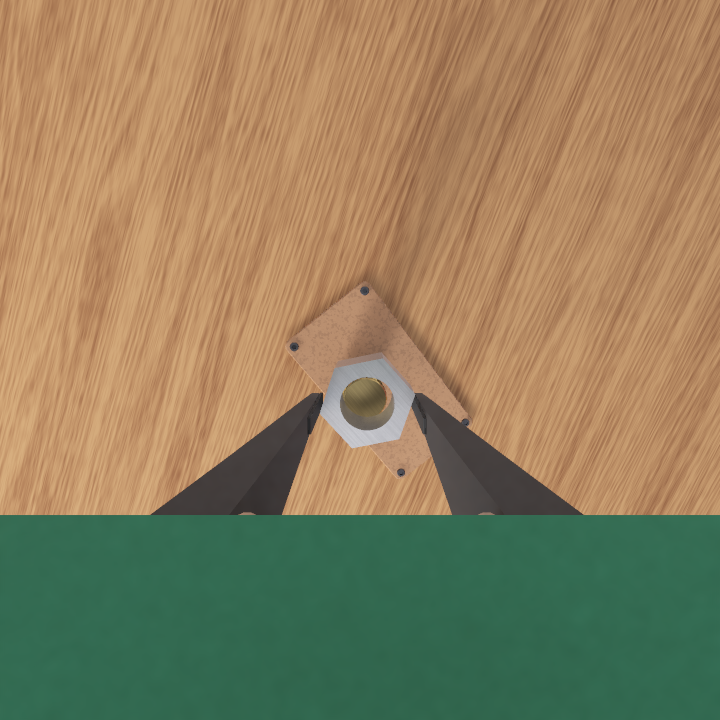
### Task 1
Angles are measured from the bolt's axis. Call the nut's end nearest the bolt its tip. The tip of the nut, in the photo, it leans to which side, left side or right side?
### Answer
right
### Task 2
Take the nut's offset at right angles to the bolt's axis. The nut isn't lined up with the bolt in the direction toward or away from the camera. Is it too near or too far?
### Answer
Too near
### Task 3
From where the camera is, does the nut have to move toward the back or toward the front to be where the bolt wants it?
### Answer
back
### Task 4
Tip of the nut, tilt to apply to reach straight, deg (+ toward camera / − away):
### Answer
5°
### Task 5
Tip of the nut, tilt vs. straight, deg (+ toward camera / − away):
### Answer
-5°
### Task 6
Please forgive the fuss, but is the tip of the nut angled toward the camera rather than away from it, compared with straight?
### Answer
No
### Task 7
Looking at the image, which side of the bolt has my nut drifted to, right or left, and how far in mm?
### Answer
Right, 2.1 mm
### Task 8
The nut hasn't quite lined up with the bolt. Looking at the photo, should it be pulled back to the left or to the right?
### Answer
It should be pulled back to the left.
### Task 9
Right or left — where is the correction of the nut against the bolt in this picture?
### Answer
Left
